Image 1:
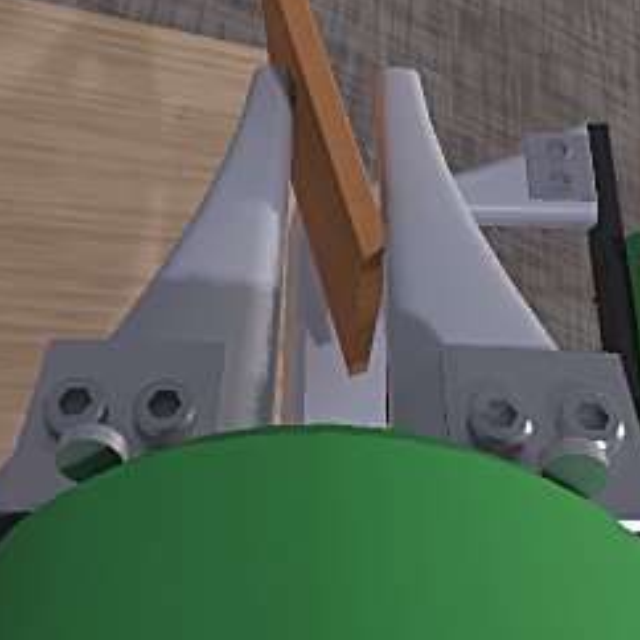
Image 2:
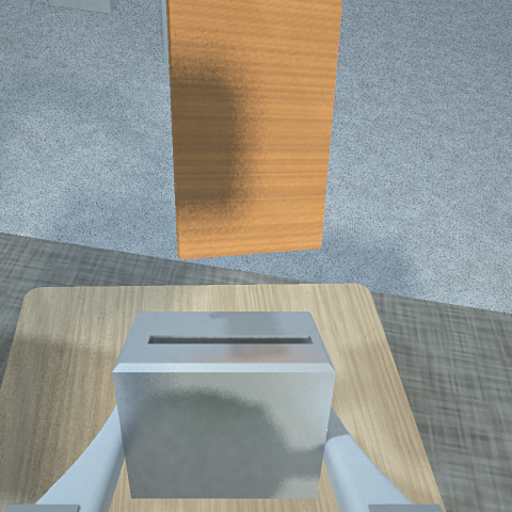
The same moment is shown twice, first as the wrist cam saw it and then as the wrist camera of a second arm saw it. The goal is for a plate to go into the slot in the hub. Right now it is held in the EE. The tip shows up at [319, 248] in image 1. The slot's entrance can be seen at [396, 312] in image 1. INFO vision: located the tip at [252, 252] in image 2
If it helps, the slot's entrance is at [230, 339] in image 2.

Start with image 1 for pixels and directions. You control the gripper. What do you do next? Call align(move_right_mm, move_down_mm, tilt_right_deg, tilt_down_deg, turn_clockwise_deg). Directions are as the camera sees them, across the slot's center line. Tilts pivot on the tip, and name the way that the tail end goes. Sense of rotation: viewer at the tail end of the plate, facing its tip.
align(18.0, 7.5, 6, 0, 19)
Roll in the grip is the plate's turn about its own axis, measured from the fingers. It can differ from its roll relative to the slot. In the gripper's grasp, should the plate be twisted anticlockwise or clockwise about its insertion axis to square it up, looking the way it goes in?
Clockwise
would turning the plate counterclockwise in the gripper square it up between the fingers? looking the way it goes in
no
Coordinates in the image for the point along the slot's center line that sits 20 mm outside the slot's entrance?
[412, 291]
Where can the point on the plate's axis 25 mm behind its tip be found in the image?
[318, 211]
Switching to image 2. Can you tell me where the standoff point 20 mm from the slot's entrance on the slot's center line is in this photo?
[230, 276]
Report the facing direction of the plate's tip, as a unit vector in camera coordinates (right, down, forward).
[0.00, 0.93, 0.37]
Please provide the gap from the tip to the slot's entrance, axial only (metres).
0.0207
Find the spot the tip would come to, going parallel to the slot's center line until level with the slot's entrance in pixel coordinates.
[250, 312]
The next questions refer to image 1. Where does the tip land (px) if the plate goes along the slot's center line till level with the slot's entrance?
[311, 273]
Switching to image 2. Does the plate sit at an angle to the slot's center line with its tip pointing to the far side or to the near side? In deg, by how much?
6 degrees to the near side
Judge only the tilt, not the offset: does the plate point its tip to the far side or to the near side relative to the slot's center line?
near side
